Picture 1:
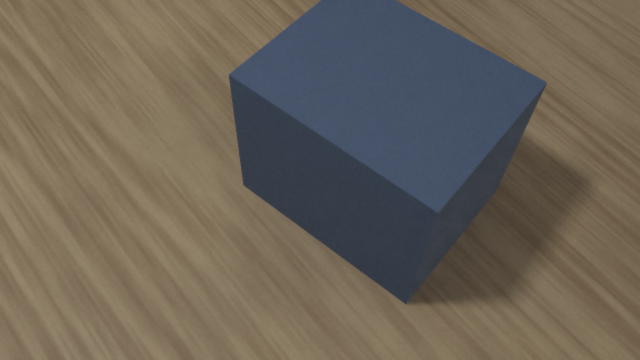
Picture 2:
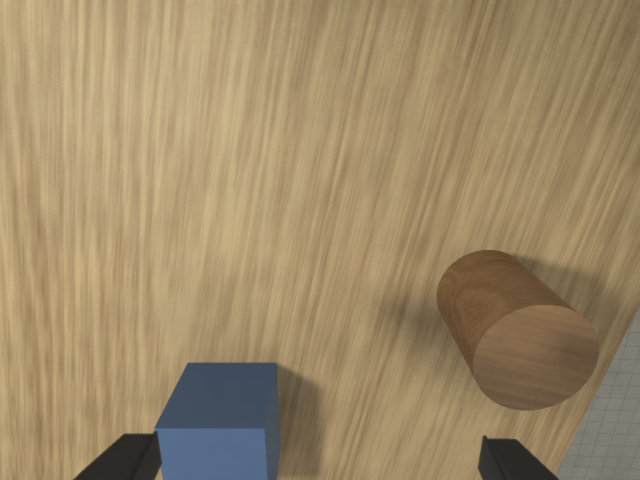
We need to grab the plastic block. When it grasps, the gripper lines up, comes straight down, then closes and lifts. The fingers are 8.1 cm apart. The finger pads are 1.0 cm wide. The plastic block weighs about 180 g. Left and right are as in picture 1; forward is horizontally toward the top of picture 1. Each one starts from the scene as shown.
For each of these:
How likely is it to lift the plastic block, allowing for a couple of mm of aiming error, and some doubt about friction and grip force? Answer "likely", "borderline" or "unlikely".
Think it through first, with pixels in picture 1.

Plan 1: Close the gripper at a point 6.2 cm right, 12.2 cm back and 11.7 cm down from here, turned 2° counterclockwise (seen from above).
Open fingertips: [354, 281] and [497, 109]
Their height above the table: 2.0 cm
Way in: clear.
The fingers overlap it by 3.4 cm from their tips.
Width at the pads: 5.3 cm
Once gripped, the pads press on it head-on.
Weight: about 180 g
Center of mass: [378, 139], 2.1 cm horizontally from the middle of where it's gripped
The pads can hold that.
Answer: likely

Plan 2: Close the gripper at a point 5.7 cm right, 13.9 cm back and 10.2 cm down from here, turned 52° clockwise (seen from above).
Open fingertips: [282, 200] and [579, 213]
Their height above the table: 3.6 cm
Way in: clear.
The fingers overlap it by 1.9 cm from their tips.
They meet a corner or a slope.
That's too steep for friction to hold.
Answer: unlikely

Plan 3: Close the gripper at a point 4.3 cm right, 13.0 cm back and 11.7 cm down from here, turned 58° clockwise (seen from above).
Open fingertips: [237, 190] and [506, 224]
Their height above the table: 2.0 cm
Way in: clear.
The fingers overlap it by 3.4 cm from their tips.
They meet a corner or a slope.
That's too steep for friction to hold.
Answer: unlikely

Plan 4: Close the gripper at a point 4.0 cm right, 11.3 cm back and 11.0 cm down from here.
Open fingertips: [273, 238] and [437, 75]
Their height above the table: 2.7 cm
Way in: clear.
The fingers overlap it by 2.7 cm from their tips.
Width at the pads: 5.3 cm
Once gripped, the pads press on it head-on.
Weight: about 180 g
Center of mass: [378, 139], 0.2 cm horizontally from the middle of where it's gripped
The pads can hold that.
Answer: likely

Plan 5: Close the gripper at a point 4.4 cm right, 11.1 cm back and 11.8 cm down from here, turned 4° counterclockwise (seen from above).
Open fingertips: [292, 248] and [434, 81]
Their height above the table: 2.0 cm
Way in: clear.
The fingers overlap it by 3.5 cm from their tips.
Width at the pads: 5.4 cm
Once gripped, the pads press on it head-on.
Weight: about 180 g
Center of mass: [378, 139], 0.1 cm horizontally from the middle of where it's gripped
The pads can hold that.
Answer: likely

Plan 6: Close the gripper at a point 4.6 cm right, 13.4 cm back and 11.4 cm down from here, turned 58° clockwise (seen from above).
Open fingertips: [245, 195] and [522, 229]
Their height above the table: 2.4 cm
Way in: clear.
The fingers overlap it by 3.1 cm from their tips.
They meet a corner or a slope.
That's too steep for friction to hold.
Answer: unlikely

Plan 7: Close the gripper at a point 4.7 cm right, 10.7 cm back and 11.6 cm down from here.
Open fingertips: [297, 229] and [451, 74]
Their height above the table: 2.2 cm
Way in: clear.
The fingers overlap it by 3.3 cm from their tips.
Width at the pads: 5.4 cm
Once gripped, the pads press on it head-on.
Weight: about 180 g
Center of mass: [378, 139], 0.1 cm horizontally from the middle of where it's gripped
The pads can hold that.
Answer: likely

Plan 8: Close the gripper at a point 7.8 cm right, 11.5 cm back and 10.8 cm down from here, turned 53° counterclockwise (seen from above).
Open fingertips: [444, 55] and [544, 269]
Their height above the table: 3.0 cm
Way in: clear.
The fingers overlap it by 2.5 cm from their tips.
They meet a corner or a slope.
That's too steep for friction to hold.
Answer: unlikely
